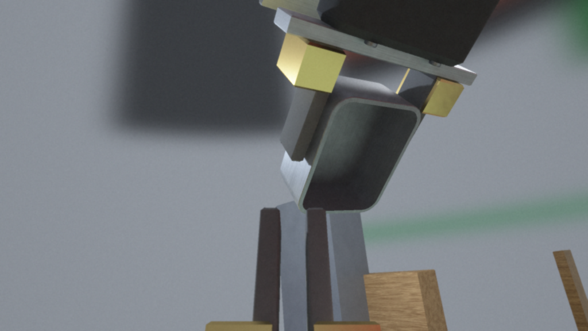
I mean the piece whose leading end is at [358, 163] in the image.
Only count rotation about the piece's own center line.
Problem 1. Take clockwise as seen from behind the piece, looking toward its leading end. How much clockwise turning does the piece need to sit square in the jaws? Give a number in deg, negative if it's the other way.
-2.1

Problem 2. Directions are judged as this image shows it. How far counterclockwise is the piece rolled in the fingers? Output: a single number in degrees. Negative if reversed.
2.1
